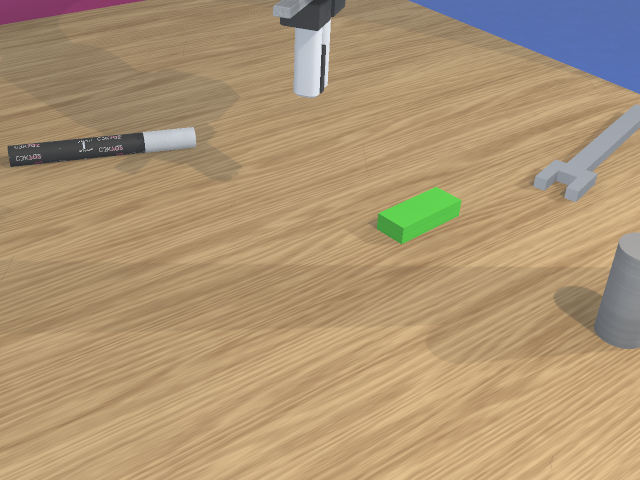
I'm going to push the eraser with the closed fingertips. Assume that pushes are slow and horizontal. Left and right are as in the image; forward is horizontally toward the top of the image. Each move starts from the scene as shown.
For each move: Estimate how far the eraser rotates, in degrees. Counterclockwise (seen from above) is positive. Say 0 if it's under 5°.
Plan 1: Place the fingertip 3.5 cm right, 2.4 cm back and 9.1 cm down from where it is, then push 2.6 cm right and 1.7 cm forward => 0
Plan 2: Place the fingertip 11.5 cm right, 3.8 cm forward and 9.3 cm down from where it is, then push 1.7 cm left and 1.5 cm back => 0
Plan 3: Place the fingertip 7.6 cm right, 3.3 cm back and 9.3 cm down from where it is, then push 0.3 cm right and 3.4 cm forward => -18
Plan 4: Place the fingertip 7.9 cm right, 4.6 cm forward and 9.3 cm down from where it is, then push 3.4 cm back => -17
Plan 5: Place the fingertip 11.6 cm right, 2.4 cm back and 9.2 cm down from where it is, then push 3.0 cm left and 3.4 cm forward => 30
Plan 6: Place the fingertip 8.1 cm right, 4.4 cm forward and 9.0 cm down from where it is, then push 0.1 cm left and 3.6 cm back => -18
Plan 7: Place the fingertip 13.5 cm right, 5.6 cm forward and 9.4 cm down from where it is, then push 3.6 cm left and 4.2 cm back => -12
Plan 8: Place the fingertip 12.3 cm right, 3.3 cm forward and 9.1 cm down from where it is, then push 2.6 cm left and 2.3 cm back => -15
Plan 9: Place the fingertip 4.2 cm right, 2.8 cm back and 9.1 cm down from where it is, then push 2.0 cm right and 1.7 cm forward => 0
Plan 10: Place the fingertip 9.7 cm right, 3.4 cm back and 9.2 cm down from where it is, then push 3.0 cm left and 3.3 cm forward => -40
